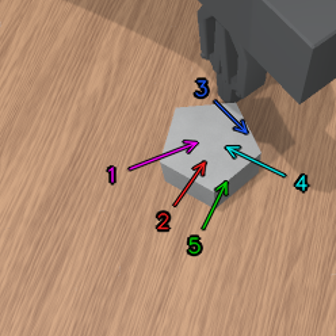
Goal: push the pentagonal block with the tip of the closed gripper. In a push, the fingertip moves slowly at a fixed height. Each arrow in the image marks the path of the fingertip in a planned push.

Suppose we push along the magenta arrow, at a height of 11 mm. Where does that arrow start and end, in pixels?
From [129, 169] to [196, 142]

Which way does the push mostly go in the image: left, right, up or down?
right

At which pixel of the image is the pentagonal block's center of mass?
[210, 153]

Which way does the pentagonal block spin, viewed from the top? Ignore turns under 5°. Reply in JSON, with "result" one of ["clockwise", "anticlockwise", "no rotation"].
{"result": "clockwise"}
